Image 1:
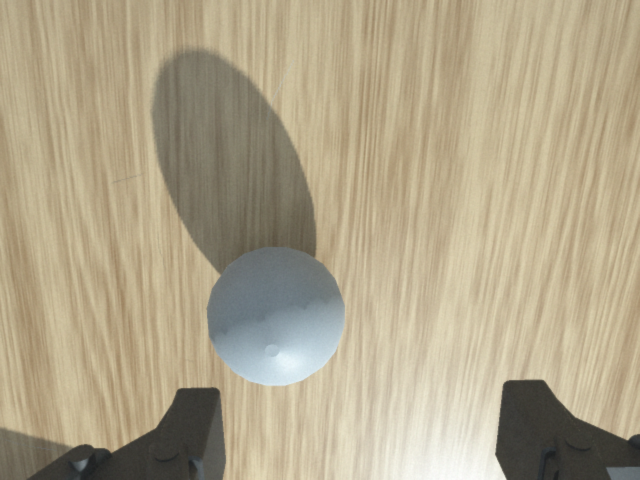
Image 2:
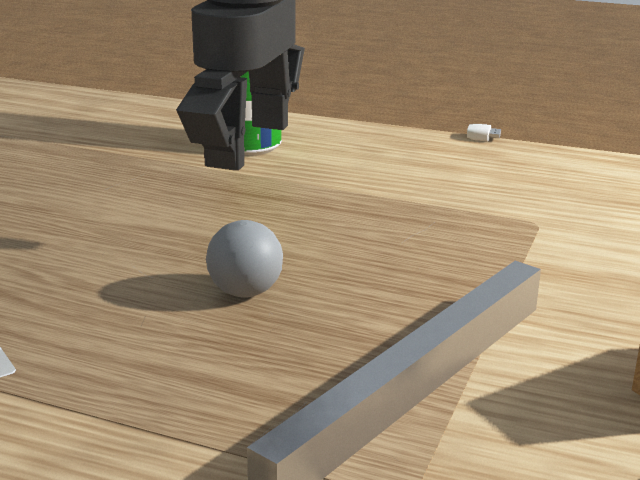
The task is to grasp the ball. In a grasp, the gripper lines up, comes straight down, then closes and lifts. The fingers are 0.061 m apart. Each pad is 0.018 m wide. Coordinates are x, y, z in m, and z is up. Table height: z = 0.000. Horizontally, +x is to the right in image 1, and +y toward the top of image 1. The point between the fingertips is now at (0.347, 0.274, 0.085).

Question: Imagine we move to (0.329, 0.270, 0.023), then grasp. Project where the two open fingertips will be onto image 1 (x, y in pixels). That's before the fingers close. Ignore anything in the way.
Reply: (197, 314) and (381, 310)

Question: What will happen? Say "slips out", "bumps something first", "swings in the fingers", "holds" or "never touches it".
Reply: holds

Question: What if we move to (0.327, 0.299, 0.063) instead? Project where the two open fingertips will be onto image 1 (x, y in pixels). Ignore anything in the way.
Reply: (147, 286) and (398, 280)

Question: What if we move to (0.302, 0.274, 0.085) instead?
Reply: (18, 428) and (296, 421)
